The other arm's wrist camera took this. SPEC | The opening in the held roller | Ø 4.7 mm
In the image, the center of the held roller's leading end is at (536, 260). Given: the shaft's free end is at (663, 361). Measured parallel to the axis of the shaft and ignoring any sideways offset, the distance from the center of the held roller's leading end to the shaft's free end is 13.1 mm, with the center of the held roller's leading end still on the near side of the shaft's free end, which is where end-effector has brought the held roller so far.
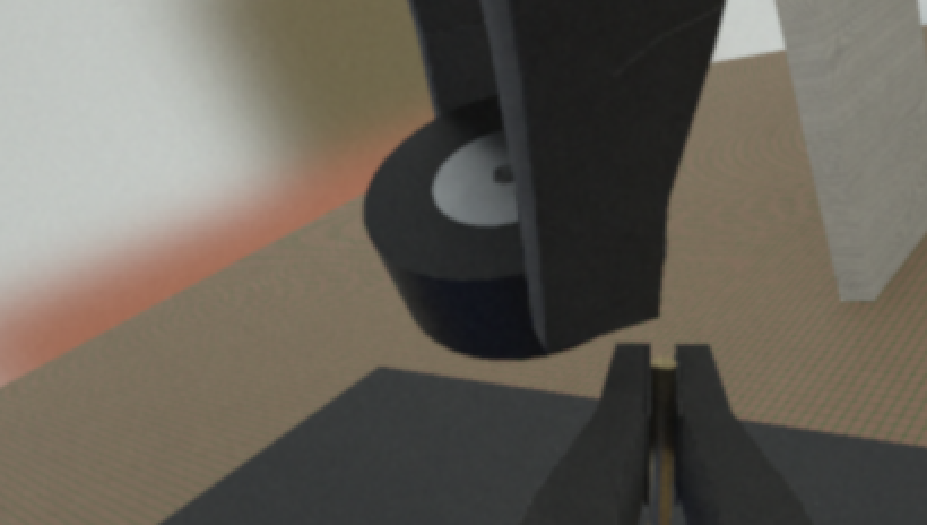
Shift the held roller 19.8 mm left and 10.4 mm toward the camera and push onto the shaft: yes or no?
No. That move goes the wrong way. Tilt the held roller's back end 10° right and 22° away from the camera, pivoting on its leading end. Shift the held roller 19.8 mm right and 10.4 mm toward the camera. Then push it straight on.
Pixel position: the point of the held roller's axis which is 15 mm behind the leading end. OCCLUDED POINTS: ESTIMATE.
(511, 187)
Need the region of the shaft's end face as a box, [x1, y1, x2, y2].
[651, 355, 675, 367]
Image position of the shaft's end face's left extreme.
(651, 361)
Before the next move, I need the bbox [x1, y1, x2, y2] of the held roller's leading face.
[407, 175, 667, 364]
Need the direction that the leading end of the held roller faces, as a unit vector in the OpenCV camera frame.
[0.14, 0.65, 0.75]
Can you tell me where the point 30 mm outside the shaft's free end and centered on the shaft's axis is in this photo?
(668, 173)
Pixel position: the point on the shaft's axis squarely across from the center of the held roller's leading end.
(665, 284)
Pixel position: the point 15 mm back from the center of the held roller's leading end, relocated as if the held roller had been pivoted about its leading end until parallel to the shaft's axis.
(532, 167)
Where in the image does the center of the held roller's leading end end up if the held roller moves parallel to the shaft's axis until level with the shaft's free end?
(540, 333)
